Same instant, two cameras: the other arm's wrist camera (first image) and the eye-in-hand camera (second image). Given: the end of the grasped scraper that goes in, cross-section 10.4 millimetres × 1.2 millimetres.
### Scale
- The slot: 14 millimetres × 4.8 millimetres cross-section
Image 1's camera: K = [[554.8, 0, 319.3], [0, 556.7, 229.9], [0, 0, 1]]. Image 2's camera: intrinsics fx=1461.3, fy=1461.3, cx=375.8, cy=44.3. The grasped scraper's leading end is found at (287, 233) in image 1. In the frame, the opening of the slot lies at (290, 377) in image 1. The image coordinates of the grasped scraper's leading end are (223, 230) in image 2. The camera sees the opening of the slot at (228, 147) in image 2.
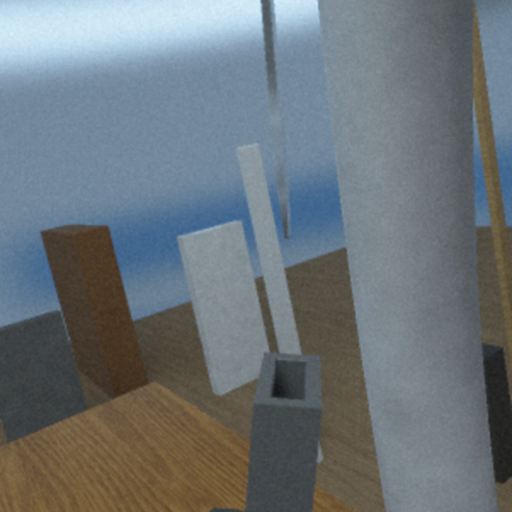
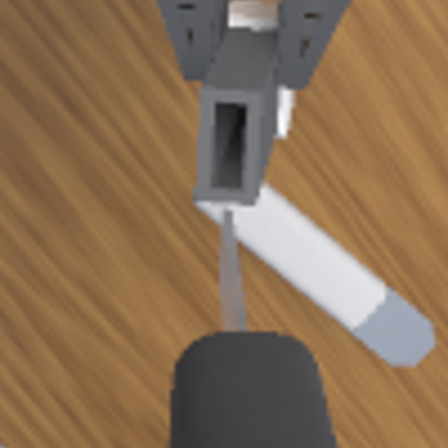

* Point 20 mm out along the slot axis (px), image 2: (210, 195)
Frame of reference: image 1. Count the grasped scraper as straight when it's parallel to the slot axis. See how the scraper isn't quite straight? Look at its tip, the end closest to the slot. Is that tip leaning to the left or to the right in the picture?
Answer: Right
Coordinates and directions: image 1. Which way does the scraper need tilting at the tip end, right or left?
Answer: Left
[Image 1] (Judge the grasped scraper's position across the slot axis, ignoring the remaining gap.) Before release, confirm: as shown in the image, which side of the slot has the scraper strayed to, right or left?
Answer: Left
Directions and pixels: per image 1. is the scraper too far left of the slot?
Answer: yes
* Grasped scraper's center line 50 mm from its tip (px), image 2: (239, 376)
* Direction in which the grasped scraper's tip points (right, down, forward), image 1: [0.07, 0.97, 0.25]
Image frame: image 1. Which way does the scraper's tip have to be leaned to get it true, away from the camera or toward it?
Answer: Toward
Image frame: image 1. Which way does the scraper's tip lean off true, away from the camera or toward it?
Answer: Away
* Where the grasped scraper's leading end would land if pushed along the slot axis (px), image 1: (277, 364)
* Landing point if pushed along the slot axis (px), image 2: (241, 175)
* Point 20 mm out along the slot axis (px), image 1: (301, 249)
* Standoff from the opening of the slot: 21.4 mm
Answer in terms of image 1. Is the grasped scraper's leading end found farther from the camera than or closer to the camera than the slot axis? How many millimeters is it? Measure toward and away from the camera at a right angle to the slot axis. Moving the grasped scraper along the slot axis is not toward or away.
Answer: Farther, 4.4 mm
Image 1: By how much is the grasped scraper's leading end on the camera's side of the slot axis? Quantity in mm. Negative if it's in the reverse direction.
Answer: -4.4
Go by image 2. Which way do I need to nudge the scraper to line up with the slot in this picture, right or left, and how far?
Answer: Left, 3.4 mm
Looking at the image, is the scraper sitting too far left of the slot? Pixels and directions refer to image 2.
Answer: No
